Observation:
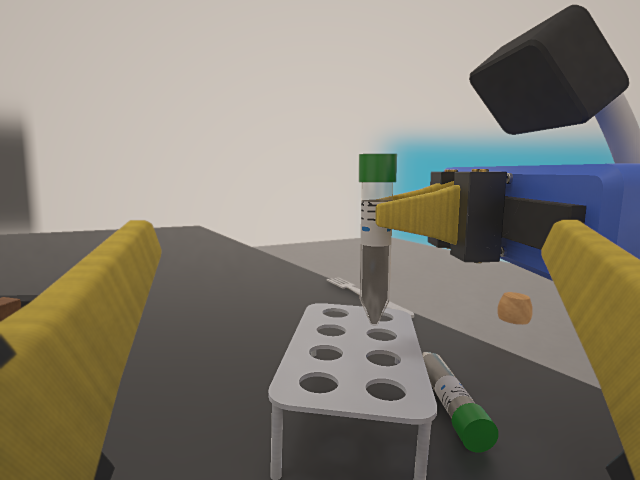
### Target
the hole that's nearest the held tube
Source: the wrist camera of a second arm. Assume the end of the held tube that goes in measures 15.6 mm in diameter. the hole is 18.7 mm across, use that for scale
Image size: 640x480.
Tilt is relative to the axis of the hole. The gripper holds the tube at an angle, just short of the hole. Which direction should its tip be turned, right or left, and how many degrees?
Left, 2 degrees
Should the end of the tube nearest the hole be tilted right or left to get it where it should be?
left
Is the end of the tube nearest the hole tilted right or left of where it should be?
right
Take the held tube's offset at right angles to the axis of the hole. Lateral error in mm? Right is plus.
-6 mm
